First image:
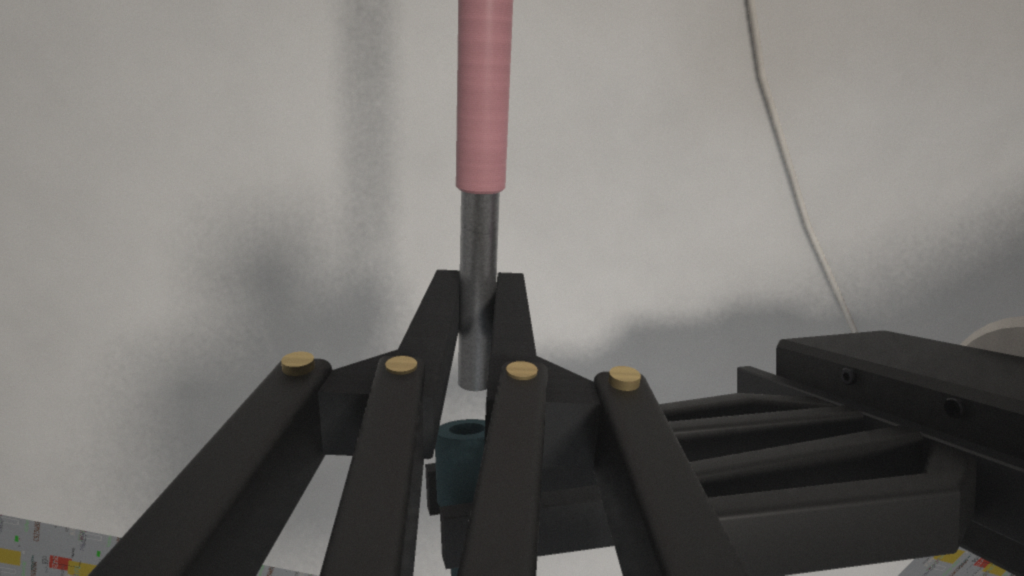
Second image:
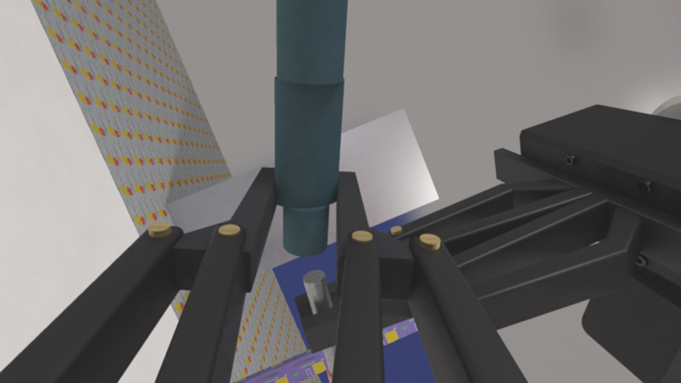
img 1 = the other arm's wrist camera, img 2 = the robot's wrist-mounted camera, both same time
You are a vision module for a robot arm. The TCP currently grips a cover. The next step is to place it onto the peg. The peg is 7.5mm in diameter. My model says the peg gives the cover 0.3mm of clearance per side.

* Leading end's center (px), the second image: (305, 245)
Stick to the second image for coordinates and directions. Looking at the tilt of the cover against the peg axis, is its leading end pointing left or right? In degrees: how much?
Left, 15 degrees
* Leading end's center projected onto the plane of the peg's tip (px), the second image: (313, 274)
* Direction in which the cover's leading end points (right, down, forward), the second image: [-0.06, 0.91, 0.41]
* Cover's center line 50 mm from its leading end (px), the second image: (309, 91)
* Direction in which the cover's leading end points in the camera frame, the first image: [-0.03, -0.99, -0.11]
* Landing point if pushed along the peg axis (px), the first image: (468, 382)
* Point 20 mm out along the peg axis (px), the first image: (472, 460)
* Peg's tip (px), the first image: (475, 382)
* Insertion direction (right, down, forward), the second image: [0.20, 0.90, 0.40]
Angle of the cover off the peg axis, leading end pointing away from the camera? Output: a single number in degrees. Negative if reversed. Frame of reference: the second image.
4
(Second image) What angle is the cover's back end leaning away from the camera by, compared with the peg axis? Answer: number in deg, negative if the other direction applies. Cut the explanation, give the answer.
-4
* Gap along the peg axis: 0.0115 m
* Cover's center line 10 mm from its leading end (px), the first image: (468, 472)
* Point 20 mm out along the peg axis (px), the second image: (299, 224)
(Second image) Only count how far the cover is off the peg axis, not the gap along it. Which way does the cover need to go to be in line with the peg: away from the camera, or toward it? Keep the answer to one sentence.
It needs to go toward the camera.
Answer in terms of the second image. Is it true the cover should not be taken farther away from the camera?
Yes
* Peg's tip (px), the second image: (313, 276)
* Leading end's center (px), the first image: (467, 428)
